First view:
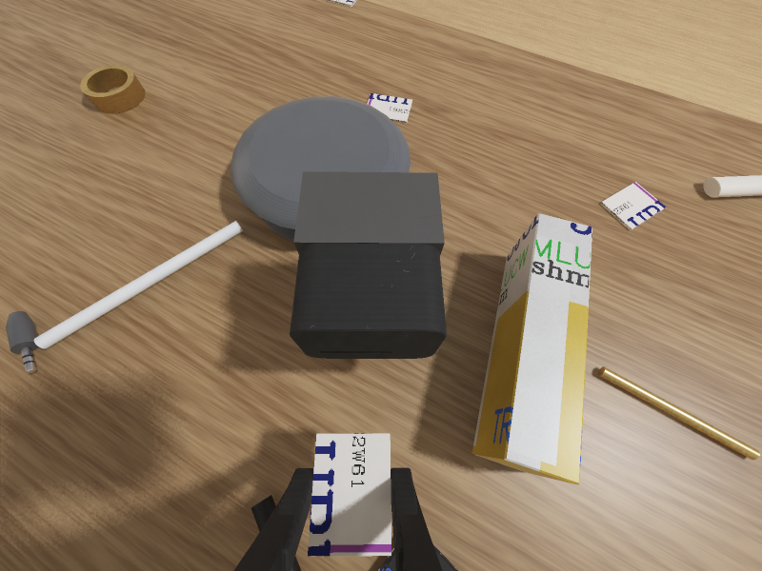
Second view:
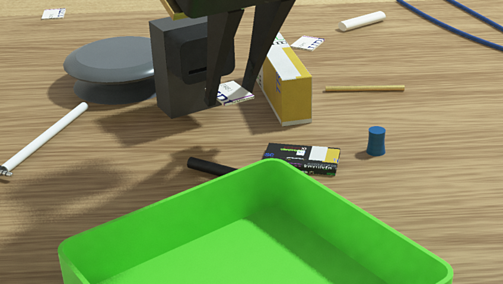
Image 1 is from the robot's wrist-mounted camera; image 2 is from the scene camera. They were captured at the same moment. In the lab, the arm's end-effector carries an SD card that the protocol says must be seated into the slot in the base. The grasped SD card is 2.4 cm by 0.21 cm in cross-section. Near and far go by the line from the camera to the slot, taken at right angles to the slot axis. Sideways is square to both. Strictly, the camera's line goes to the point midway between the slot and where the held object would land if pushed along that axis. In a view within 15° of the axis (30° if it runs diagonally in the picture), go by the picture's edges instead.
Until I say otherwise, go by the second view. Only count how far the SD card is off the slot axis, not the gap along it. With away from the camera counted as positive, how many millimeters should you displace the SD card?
-3 mm

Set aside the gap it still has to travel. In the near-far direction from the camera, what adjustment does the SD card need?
Move it nearer the camera.

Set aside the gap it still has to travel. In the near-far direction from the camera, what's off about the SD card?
It's too far from the camera.

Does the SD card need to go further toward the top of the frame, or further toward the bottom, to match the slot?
Further toward the top

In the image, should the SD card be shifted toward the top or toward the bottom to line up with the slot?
Toward the top

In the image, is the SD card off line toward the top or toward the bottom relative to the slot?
Toward the bottom
